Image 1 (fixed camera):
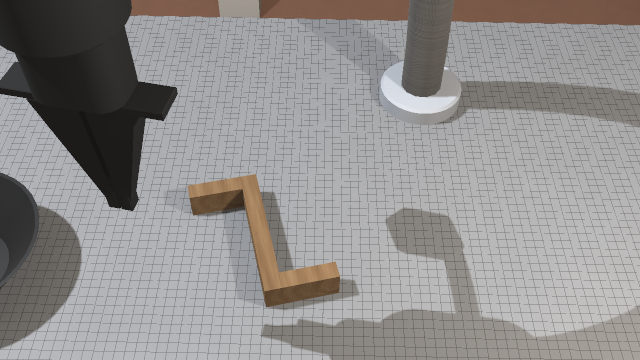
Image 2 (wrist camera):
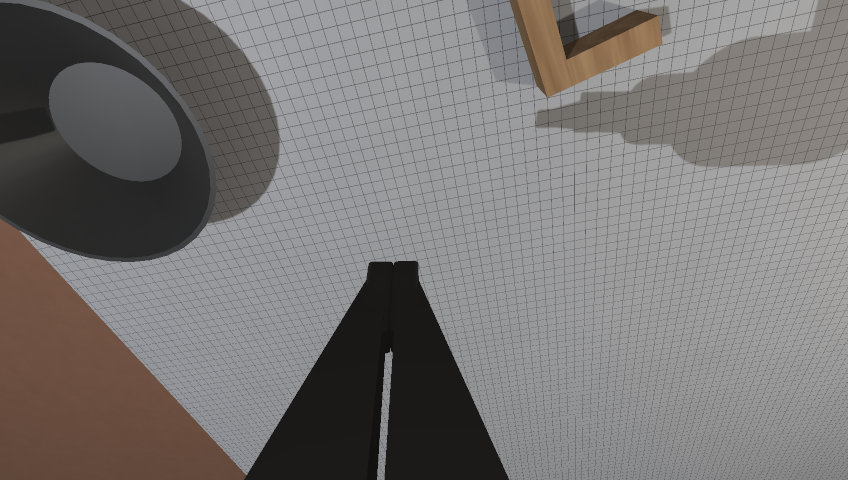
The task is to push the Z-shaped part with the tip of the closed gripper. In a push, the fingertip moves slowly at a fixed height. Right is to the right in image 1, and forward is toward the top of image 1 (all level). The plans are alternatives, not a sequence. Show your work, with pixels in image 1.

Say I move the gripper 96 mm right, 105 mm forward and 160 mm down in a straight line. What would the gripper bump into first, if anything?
Path of the gripper's tip: [124, 203] to [276, 221]
Height above the table: 155 mm to -5 mm
After 172 mm, a finger hits the Z-shaped part at [251, 222].
Answer: The Z-shaped part

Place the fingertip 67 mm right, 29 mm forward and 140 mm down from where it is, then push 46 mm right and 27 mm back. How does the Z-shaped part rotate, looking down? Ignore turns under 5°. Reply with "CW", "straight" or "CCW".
Center of mass: [260, 237]
Path: [239, 277] to [290, 304]
Looking along the push, its line passes 46 mm right of the center of mass.
Pushing on the right turns it counterclockwise.
Answer: CCW
